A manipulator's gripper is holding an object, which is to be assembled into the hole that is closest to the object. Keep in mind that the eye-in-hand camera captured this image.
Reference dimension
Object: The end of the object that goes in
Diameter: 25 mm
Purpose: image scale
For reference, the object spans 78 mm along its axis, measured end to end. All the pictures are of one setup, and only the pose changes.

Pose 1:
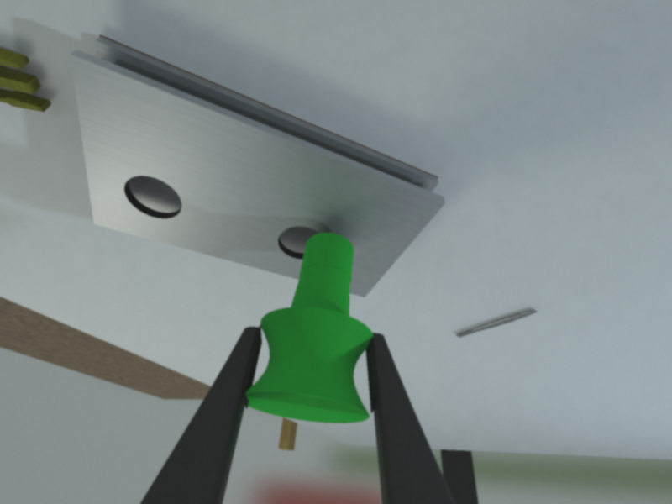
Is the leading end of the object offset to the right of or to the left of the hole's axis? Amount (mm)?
15.2 mm right
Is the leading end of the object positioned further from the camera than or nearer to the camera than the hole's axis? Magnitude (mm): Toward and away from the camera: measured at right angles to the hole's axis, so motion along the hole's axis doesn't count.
6.3 mm nearer
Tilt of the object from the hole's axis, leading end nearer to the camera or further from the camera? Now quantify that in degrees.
7° nearer
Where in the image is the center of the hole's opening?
(301,243)

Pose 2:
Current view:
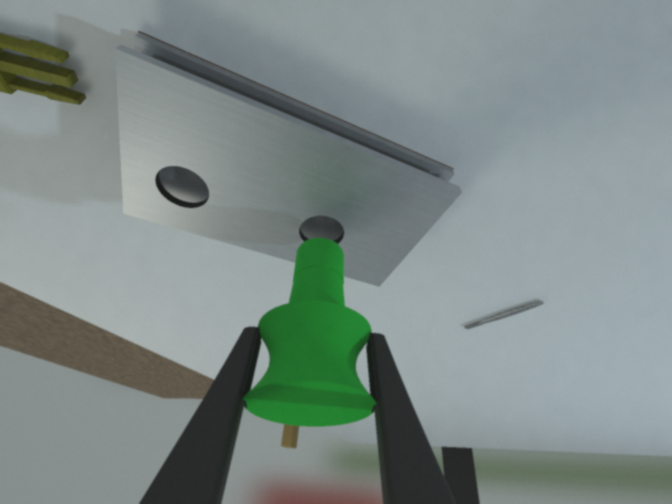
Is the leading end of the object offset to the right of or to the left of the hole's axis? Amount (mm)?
0.0 mm
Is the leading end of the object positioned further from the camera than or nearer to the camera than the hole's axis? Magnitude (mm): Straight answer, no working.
0.0 mm
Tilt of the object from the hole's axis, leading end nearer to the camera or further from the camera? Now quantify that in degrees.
0°
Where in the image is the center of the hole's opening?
(321,232)

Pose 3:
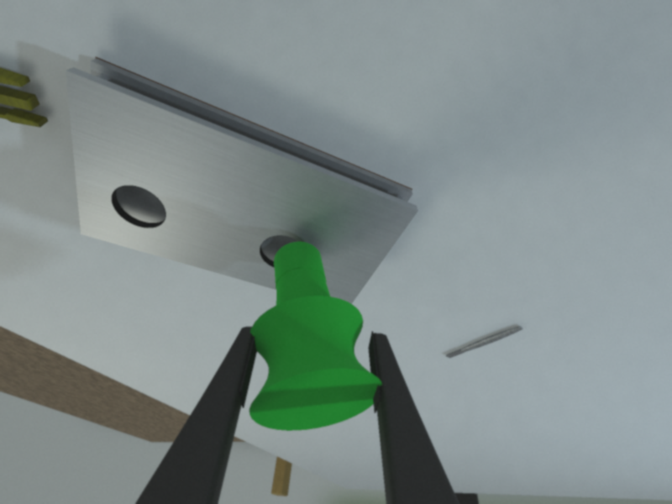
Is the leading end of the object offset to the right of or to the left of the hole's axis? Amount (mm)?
8.4 mm right
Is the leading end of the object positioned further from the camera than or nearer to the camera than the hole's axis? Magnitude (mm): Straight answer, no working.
5.0 mm nearer
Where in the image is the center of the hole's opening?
(282,253)

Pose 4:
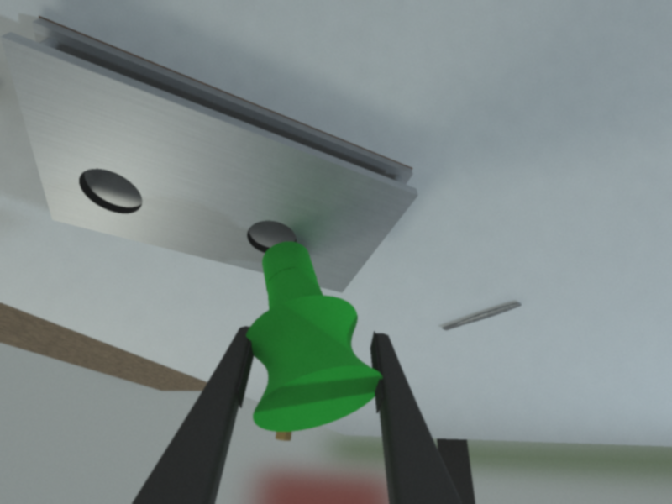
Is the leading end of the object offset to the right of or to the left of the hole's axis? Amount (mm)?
8.7 mm right
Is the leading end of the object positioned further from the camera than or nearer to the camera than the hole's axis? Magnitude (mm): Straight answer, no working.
7.2 mm further
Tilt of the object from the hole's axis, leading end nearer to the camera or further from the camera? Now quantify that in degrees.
8° further
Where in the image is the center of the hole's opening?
(271,238)

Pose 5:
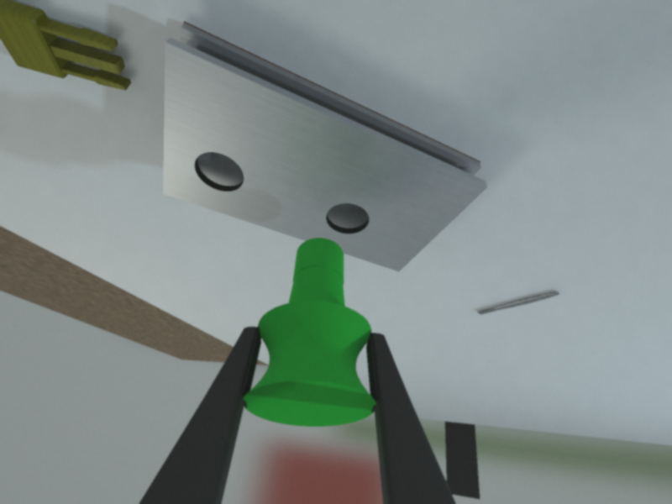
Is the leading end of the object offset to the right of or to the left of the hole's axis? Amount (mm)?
13.1 mm left
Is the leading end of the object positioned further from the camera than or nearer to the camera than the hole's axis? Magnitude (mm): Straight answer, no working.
1.3 mm nearer
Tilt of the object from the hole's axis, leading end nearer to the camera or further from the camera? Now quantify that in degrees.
5° further
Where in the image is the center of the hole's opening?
(347,219)

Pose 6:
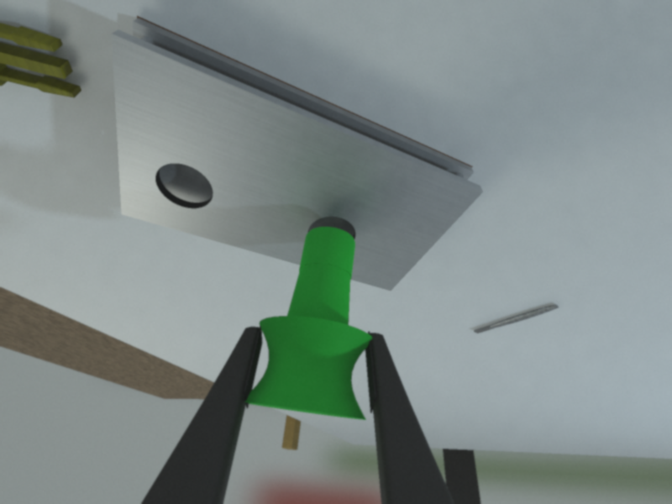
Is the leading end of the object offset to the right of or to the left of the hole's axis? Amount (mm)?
0.5 mm left
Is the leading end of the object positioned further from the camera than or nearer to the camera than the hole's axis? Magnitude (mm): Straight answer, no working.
6.2 mm nearer
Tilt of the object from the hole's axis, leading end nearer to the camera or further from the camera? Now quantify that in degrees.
16° nearer
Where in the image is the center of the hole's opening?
(331,234)

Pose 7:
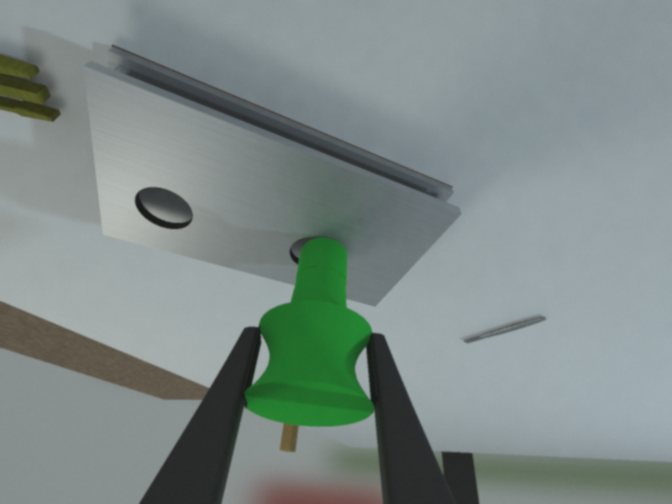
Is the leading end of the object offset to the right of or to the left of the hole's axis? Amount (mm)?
5.7 mm right
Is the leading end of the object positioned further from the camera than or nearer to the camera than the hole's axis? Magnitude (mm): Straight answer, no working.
1.4 mm nearer
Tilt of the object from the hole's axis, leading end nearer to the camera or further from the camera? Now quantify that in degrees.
0°
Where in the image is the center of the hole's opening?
(313,253)

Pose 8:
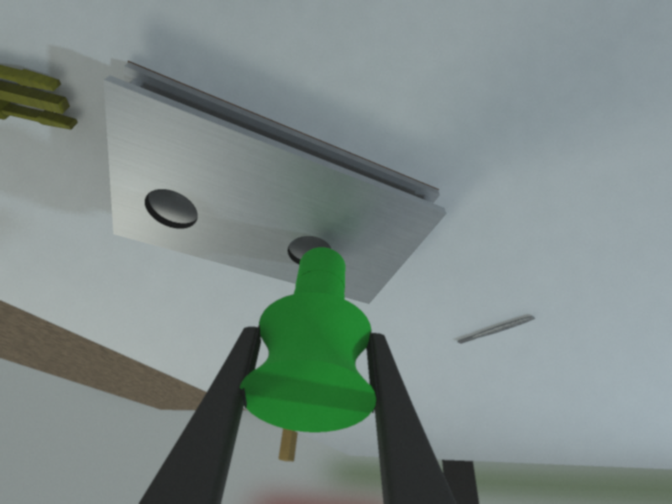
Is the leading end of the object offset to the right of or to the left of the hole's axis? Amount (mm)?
7.7 mm right
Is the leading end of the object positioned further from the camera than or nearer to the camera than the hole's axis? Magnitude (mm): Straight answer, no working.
1.3 mm nearer
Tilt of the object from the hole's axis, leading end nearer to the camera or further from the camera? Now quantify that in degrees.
8° further
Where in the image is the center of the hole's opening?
(309,252)
